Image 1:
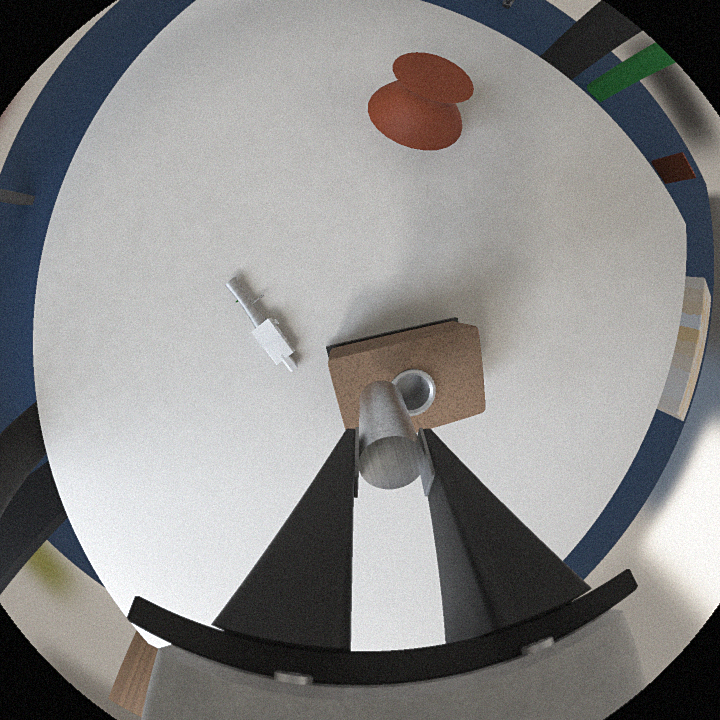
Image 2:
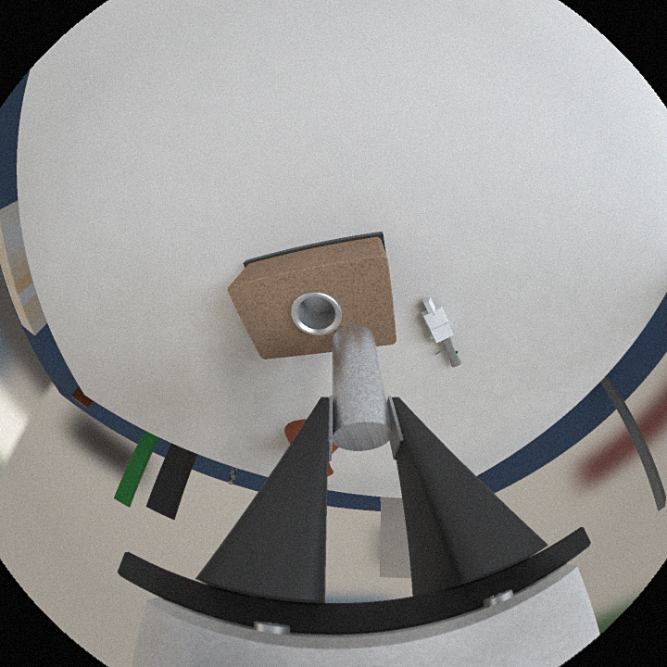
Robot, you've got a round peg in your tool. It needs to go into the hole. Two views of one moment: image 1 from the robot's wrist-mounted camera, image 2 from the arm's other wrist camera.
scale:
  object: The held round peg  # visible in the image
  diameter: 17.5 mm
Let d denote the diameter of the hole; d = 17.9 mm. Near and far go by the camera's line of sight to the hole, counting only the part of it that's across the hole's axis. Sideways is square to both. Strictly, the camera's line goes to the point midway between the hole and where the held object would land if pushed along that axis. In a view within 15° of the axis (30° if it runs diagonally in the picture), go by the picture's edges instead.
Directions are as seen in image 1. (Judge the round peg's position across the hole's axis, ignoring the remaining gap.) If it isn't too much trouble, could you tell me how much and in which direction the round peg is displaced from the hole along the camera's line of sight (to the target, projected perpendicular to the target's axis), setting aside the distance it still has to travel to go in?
11.2 mm toward the camera
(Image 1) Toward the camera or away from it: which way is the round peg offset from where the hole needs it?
Toward
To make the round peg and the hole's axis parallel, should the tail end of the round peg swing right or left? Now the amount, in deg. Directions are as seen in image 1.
Right, 4°
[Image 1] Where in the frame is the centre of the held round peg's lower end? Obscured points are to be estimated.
(380, 400)
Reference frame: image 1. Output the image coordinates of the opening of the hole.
(412, 393)
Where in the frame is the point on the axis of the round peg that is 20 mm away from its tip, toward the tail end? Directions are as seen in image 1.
(384, 422)
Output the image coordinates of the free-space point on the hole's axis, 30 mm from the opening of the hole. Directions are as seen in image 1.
(433, 420)
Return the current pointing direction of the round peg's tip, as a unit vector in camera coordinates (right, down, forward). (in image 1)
[0.00, -0.24, 0.97]
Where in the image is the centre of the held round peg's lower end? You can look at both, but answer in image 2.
(353, 342)
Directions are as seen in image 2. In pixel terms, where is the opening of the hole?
(315, 315)
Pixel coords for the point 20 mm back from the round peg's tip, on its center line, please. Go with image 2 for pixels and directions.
(357, 377)
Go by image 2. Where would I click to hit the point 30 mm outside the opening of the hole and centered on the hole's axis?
(305, 362)
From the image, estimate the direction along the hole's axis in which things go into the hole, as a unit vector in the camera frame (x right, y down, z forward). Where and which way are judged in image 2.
[0.07, -0.62, 0.78]
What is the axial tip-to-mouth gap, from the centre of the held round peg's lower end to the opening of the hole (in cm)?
1.41 cm
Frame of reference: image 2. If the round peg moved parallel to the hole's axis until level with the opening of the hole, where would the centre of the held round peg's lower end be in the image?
(353, 322)
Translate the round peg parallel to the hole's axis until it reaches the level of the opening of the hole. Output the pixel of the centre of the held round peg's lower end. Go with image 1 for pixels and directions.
(376, 389)
